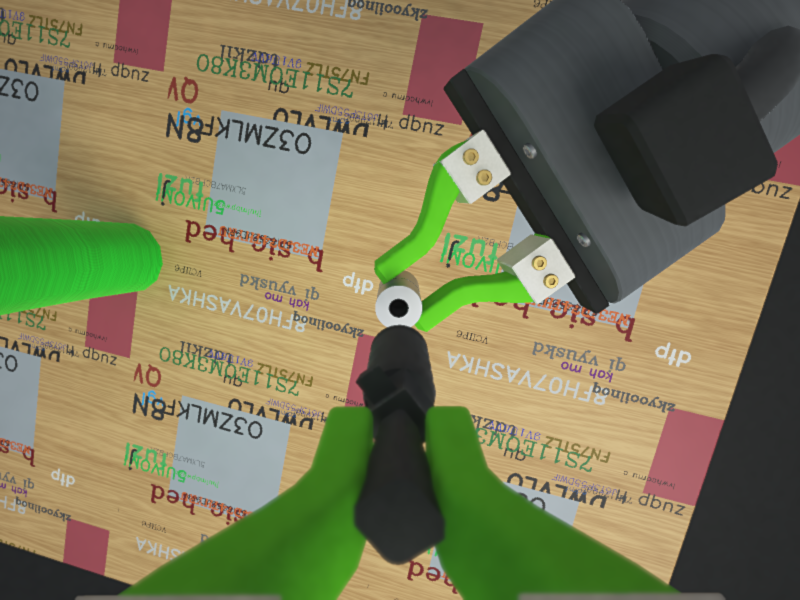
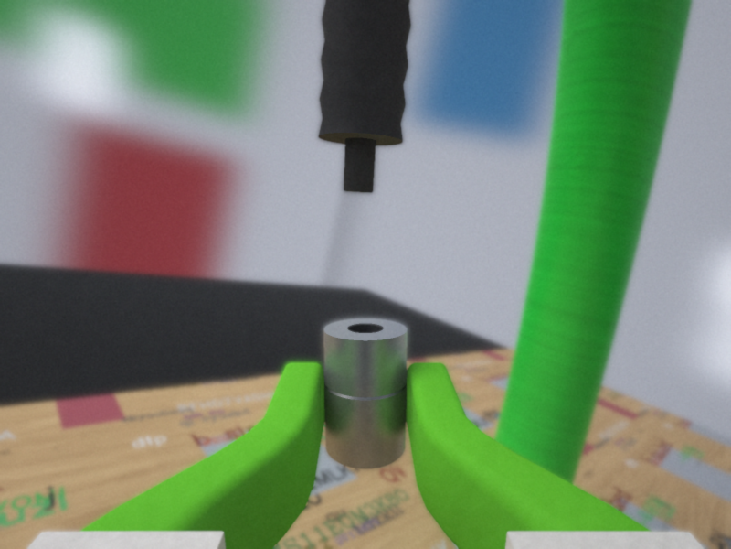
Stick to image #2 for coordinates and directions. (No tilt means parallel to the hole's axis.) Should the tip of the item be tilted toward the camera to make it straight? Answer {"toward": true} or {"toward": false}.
{"toward": true}

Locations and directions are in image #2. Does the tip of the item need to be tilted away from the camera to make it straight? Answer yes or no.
no

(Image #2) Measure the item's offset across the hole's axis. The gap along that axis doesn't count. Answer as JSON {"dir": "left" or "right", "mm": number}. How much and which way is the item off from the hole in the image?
{"dir": "left", "mm": 1.3}

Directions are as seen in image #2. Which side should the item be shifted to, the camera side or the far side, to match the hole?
The camera side, 0.7 mm.

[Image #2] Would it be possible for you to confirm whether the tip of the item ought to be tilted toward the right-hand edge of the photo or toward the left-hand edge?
It ought to be tilted toward the right-hand edge.
